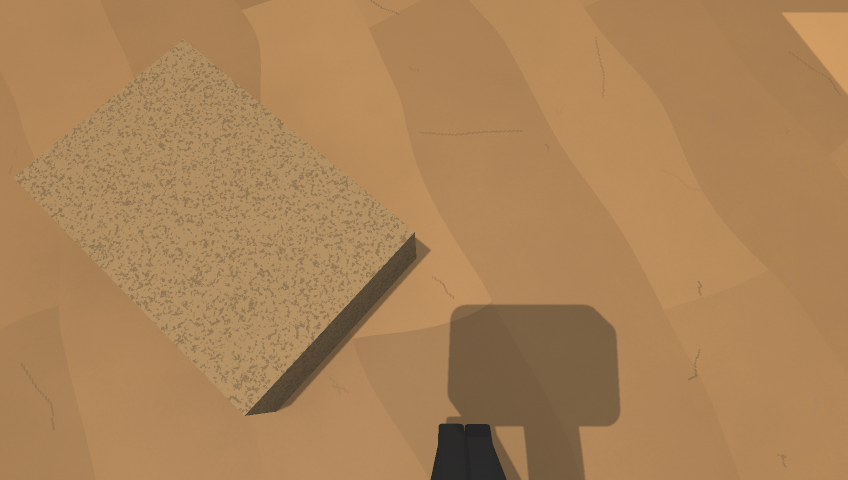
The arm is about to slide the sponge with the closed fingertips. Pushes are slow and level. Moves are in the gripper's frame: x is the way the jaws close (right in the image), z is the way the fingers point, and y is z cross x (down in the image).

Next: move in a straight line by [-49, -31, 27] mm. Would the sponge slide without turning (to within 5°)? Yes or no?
Yes

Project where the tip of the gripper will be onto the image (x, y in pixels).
[295, 280]
